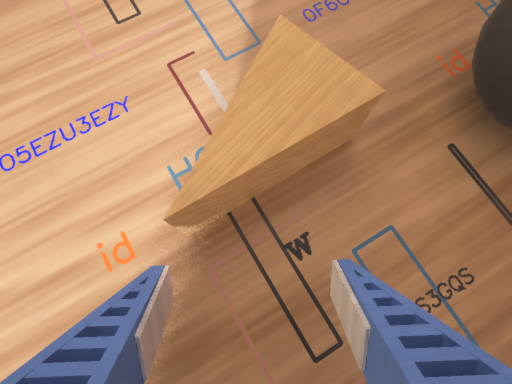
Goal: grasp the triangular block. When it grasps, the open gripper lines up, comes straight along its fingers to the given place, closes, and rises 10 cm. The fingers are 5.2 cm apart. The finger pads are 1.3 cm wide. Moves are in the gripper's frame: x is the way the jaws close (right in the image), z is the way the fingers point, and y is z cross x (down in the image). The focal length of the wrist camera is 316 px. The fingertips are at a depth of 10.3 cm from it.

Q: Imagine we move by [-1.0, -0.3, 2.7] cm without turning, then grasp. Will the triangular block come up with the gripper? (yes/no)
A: yes
